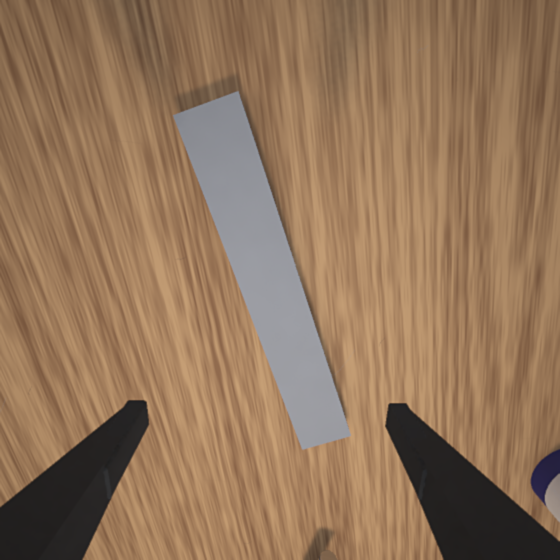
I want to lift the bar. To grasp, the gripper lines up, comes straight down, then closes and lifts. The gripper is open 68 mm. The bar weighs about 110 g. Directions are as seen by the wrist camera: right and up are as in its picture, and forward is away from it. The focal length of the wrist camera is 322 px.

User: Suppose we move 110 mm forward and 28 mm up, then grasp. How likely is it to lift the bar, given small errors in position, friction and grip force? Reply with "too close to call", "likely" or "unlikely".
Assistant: too close to call
